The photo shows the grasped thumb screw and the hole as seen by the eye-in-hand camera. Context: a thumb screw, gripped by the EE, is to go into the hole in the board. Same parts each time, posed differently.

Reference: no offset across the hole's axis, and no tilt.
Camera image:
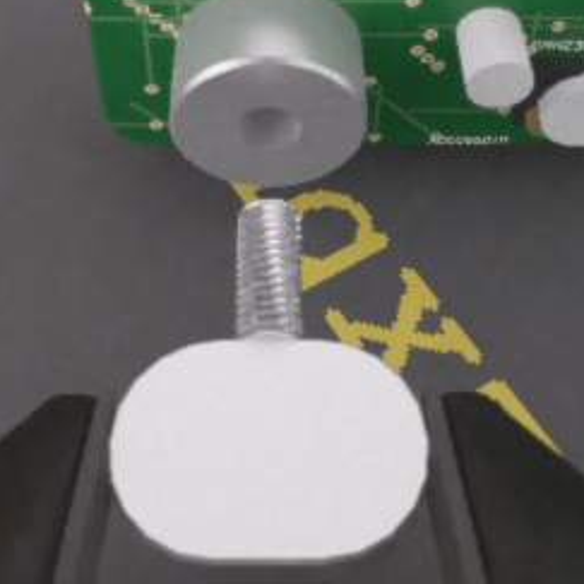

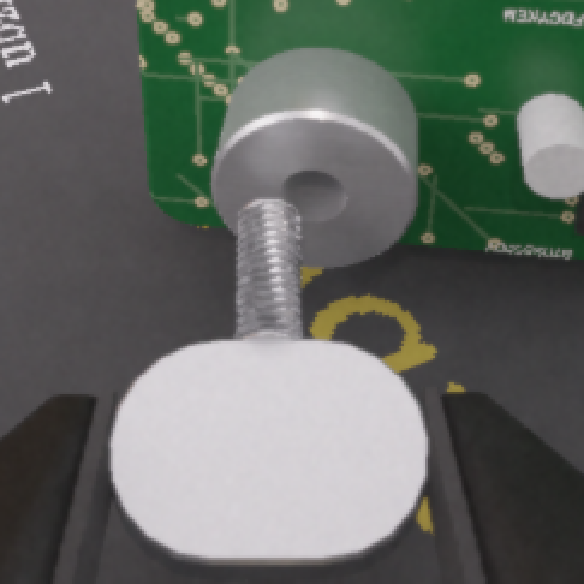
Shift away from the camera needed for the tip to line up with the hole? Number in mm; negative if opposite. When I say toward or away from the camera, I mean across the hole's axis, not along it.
0
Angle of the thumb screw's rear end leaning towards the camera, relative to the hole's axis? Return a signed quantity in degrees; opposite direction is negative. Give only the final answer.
-11
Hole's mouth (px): [312, 196]
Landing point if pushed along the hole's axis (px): [273, 187]

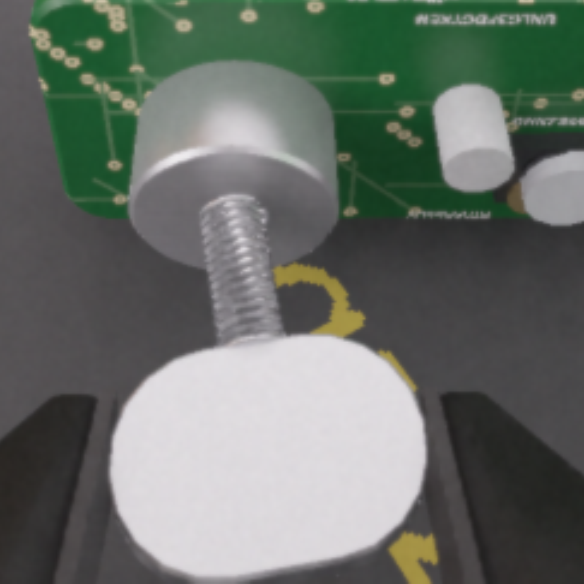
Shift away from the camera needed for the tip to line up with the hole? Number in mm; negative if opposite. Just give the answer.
3
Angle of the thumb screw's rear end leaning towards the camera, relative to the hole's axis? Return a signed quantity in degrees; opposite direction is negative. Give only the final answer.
-5
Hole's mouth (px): [233, 216]
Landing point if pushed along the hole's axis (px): [231, 194]

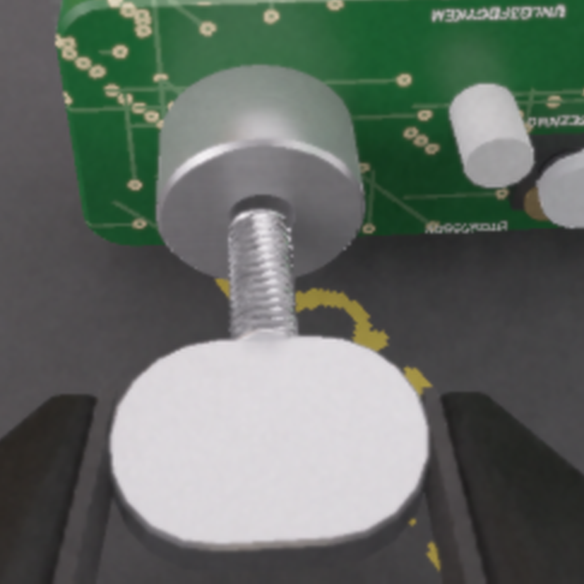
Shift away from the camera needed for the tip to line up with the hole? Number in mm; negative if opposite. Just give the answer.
0
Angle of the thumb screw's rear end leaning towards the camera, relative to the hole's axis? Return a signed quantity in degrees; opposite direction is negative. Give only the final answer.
0
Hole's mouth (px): [261, 218]
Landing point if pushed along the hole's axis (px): [258, 218]

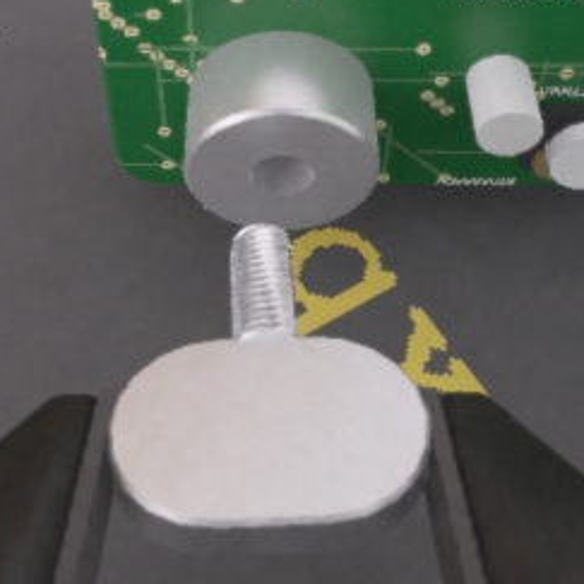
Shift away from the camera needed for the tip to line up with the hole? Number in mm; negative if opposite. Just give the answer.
0
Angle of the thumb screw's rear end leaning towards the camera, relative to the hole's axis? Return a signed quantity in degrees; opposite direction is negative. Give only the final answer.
15
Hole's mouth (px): [281, 175]
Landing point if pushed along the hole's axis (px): [261, 177]
